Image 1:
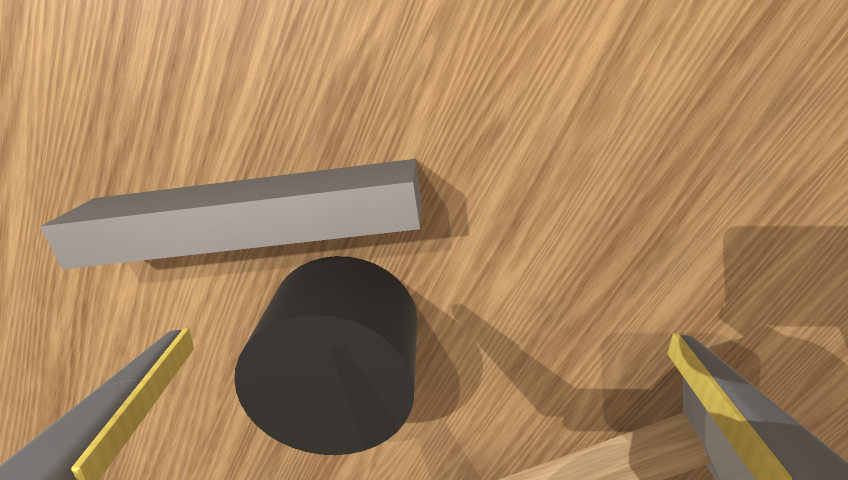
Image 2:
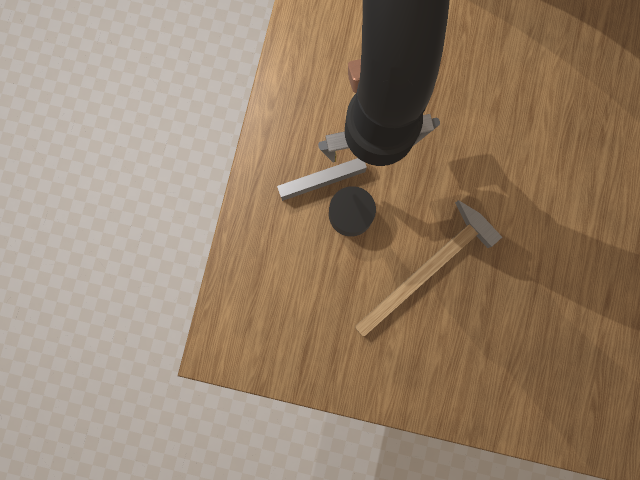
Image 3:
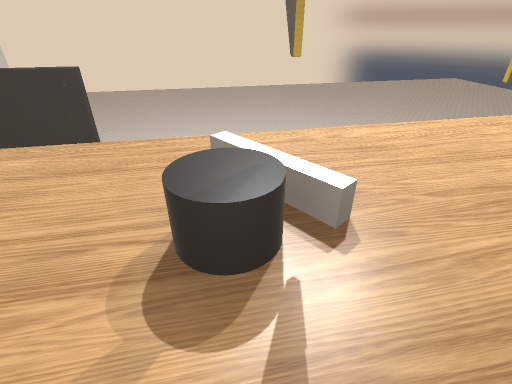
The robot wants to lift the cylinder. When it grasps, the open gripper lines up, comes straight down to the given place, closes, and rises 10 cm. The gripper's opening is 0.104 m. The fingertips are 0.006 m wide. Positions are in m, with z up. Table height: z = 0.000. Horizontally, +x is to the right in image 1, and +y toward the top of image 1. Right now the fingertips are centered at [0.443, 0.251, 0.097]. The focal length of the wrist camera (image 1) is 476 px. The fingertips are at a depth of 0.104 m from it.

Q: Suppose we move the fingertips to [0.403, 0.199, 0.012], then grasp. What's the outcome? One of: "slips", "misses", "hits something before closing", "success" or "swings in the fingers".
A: success
